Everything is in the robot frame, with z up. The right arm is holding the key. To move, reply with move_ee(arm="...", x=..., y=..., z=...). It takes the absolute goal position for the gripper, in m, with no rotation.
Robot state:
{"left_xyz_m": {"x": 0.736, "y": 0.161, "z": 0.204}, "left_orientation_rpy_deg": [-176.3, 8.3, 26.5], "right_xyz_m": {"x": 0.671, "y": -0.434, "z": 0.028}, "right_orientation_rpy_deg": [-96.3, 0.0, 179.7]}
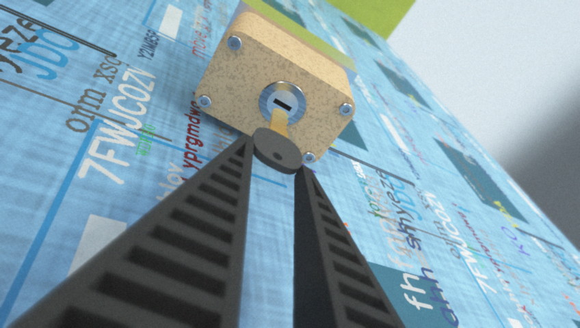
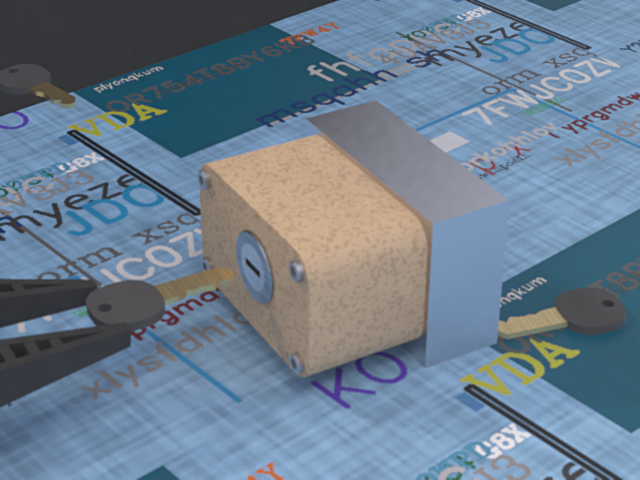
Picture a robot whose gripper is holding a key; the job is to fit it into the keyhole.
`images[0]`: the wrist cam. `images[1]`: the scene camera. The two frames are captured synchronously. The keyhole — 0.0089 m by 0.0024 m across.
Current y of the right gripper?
-0.434
